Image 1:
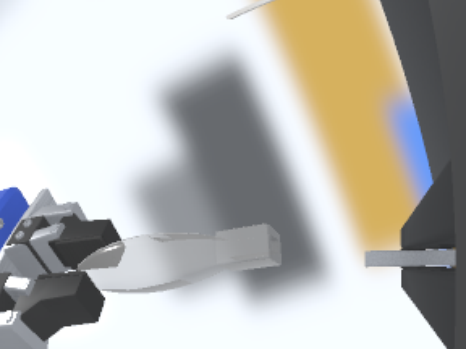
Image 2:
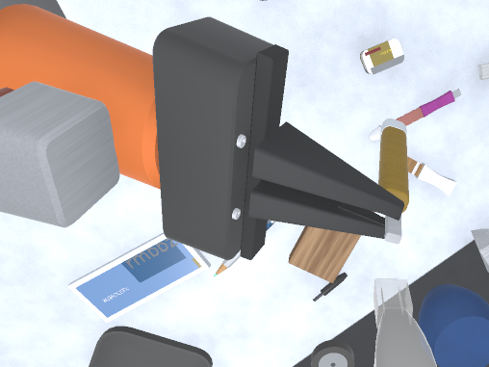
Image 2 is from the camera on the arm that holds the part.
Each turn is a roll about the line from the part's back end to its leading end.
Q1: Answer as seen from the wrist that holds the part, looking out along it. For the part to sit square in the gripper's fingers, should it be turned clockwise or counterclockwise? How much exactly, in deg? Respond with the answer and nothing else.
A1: Counterclockwise, 30 degrees
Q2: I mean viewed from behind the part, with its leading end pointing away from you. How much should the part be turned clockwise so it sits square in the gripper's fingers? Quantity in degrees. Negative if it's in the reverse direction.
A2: -30
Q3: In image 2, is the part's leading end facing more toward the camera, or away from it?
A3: Away
